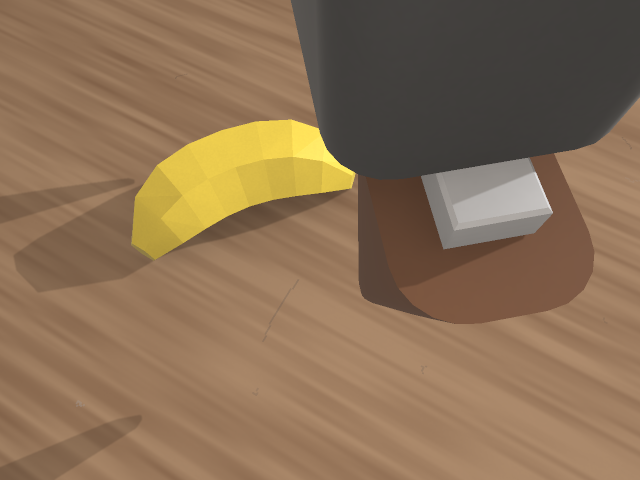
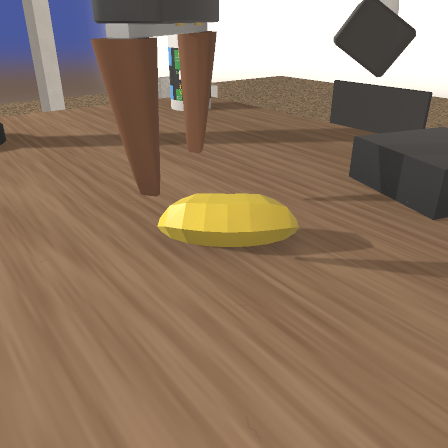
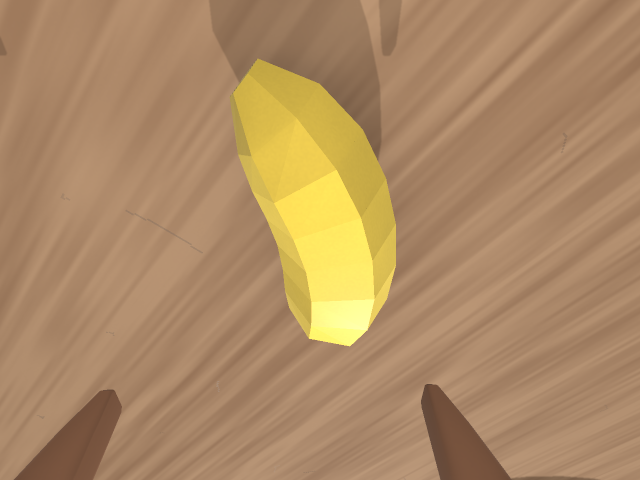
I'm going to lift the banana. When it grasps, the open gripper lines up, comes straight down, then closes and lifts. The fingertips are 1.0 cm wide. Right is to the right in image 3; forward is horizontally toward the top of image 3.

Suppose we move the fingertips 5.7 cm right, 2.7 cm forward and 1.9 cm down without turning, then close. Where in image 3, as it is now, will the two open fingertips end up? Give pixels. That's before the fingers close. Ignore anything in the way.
[322, 274] and [619, 271]

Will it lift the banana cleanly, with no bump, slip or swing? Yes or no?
No
